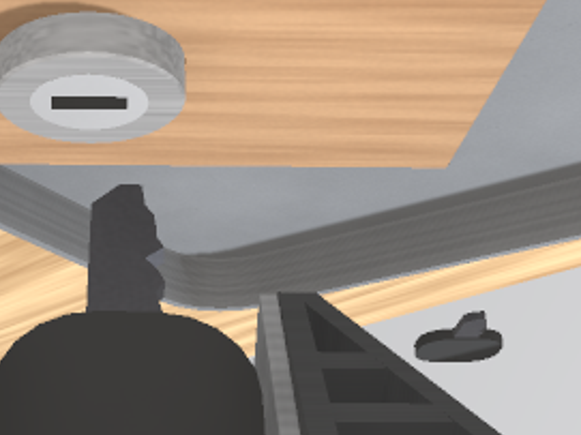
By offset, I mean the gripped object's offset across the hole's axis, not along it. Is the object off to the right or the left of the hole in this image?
The right
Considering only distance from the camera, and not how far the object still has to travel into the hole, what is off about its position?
It is too close to the camera
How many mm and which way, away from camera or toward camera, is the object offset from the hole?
7.8 mm toward the camera.
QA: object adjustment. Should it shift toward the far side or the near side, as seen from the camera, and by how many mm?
Far side, 7.8 mm
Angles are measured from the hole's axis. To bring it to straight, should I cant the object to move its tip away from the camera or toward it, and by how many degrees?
Tip toward the camera, 20°
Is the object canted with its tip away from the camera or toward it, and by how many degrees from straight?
Tip away from the camera, 20°
